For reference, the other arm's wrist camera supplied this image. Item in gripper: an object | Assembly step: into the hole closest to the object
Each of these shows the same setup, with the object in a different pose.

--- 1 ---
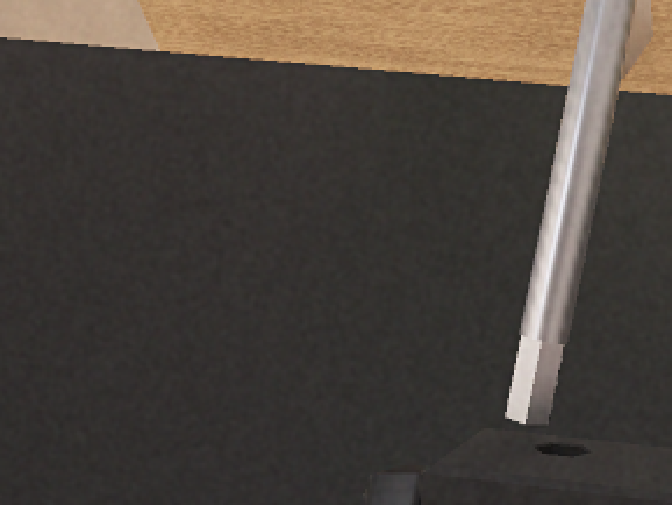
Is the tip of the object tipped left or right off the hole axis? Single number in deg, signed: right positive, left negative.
-7
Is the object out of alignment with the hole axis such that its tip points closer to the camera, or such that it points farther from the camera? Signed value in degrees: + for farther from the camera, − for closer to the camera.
1
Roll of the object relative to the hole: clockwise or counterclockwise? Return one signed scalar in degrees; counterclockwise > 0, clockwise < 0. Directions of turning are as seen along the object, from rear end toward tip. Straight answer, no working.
-22
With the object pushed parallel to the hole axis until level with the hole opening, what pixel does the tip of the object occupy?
[525, 444]
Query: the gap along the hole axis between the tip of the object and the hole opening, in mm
2.7 mm

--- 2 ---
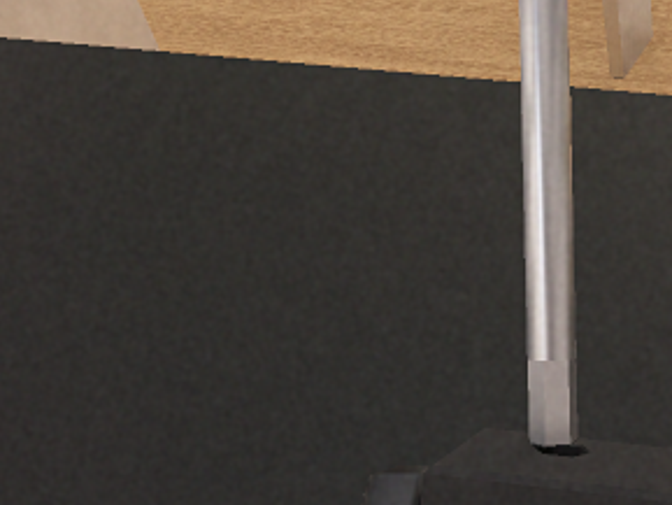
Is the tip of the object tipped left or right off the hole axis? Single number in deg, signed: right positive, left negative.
6
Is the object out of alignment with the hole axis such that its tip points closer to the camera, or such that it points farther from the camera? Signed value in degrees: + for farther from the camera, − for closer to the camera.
-2
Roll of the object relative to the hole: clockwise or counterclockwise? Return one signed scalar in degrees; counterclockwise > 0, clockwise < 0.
23
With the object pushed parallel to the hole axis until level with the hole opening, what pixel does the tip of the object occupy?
[553, 447]
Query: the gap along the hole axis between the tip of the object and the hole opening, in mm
0.4 mm
